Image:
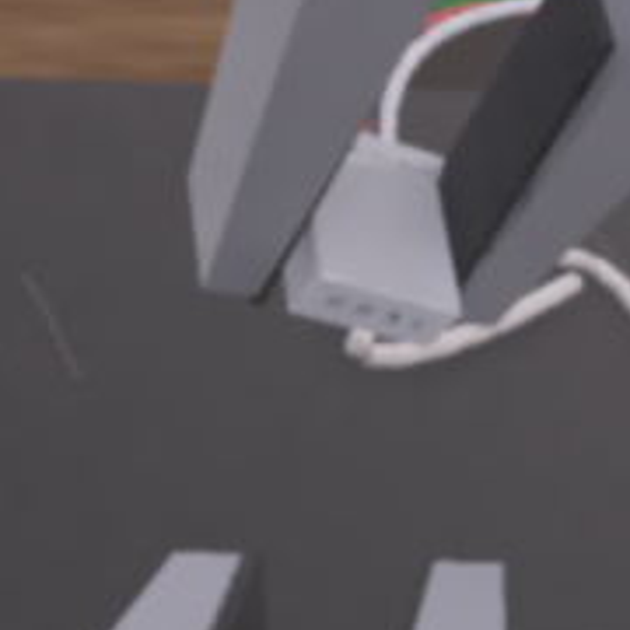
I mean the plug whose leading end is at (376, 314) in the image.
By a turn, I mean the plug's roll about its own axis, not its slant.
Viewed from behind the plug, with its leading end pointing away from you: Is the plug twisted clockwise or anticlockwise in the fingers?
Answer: anticlockwise
